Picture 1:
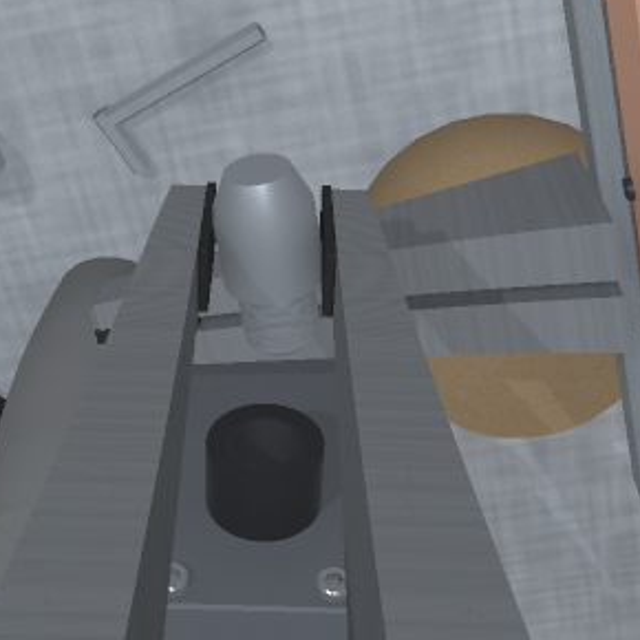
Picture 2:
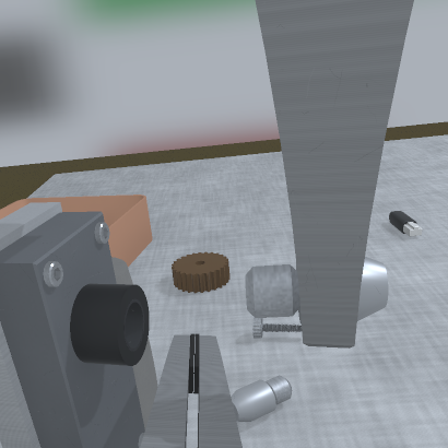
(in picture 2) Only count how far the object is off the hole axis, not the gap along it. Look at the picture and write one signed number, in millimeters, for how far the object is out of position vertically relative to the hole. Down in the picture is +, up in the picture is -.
-10 mm

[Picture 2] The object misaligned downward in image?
No

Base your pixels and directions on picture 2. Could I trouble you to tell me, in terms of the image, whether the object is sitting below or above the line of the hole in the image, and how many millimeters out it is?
Above, 10 mm

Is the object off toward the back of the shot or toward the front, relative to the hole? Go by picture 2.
Toward the front

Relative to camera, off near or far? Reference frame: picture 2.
Near

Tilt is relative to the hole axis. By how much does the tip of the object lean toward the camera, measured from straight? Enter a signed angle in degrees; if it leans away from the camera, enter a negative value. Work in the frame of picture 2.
8°

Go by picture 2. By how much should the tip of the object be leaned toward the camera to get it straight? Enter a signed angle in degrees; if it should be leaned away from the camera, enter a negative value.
-8°

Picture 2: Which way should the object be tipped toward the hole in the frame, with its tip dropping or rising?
rising
